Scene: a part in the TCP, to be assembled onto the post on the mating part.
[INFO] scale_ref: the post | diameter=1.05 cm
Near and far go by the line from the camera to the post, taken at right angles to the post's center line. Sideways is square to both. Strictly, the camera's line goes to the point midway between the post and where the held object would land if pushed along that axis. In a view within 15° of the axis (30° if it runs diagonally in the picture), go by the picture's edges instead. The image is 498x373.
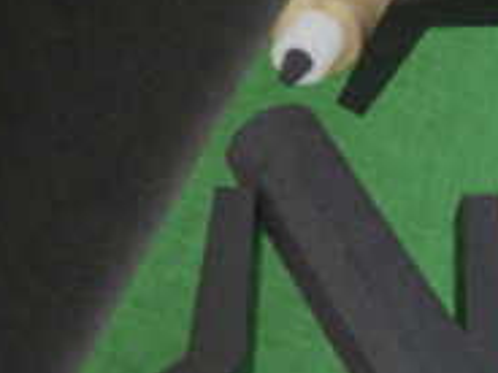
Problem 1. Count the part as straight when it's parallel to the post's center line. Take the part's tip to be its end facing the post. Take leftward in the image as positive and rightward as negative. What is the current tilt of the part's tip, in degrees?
48°
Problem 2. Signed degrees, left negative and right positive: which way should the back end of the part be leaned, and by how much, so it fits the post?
-48°
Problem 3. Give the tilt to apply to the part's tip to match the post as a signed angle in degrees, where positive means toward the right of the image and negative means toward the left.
+48°
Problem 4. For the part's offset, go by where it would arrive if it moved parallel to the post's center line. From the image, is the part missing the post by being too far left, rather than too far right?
No
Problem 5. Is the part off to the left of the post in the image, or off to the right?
It's off to the right.
